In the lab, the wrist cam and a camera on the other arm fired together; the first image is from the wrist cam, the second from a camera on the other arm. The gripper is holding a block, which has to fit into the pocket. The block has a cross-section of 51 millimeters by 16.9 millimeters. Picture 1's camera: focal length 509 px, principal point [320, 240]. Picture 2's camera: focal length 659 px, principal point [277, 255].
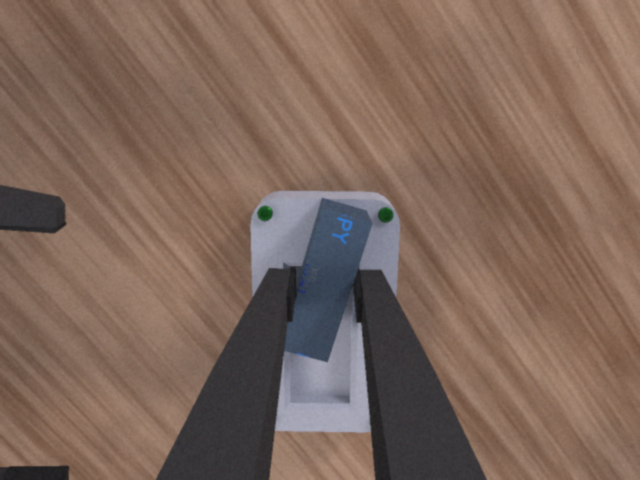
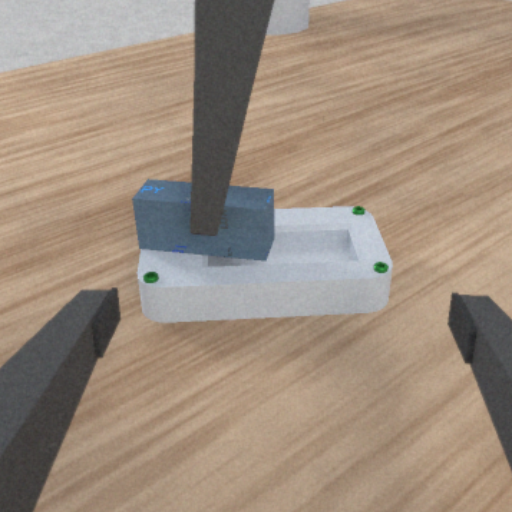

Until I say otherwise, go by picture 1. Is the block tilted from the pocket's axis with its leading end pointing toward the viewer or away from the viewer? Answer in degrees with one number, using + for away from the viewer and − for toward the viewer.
1
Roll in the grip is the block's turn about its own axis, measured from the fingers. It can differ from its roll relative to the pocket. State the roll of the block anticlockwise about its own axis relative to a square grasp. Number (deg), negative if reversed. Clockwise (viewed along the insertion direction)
-16
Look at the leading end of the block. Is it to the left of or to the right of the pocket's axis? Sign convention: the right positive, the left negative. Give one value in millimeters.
1
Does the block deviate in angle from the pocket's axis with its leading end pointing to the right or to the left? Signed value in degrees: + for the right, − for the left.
-1
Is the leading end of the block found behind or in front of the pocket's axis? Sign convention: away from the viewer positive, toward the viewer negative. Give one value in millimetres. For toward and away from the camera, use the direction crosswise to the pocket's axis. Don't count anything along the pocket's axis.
-29
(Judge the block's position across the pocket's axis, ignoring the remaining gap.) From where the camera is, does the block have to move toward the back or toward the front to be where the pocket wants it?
back
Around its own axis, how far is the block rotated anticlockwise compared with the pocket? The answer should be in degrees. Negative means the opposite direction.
-16
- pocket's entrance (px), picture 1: [320, 339]
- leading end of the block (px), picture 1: [324, 268]
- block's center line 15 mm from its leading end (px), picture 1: [324, 281]
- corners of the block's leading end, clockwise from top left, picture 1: [321, 197], [366, 210], [327, 334], [284, 323]
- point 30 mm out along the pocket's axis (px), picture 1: [319, 379]
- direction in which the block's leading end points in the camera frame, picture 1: [0.00, -0.24, 0.97]
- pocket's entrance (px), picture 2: [281, 243]
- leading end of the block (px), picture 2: [207, 243]
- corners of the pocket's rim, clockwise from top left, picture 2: [207, 230], [348, 225], [359, 257], [207, 264]
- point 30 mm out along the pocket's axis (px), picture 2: [282, 176]
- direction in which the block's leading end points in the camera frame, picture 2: [0.01, 0.84, 0.54]
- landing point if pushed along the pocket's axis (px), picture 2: [207, 245]
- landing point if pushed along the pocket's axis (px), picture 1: [324, 268]
